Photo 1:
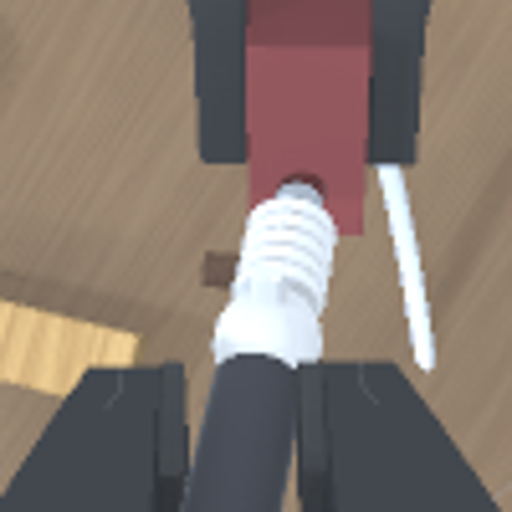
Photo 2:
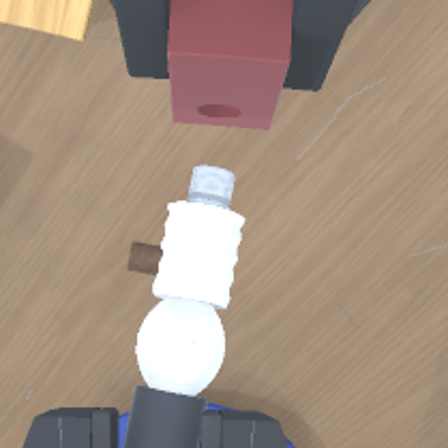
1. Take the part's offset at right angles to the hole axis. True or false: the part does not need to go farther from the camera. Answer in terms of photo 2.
False
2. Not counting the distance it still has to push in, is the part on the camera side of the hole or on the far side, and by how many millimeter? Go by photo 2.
On the camera side, 8.2 mm.
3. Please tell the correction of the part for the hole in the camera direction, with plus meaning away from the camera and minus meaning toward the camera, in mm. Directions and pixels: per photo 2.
+8.2 mm
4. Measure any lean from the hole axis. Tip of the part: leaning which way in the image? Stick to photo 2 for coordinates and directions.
Right
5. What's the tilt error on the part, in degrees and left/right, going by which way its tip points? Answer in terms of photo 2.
6° right
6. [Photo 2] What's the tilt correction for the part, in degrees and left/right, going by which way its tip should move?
6° left
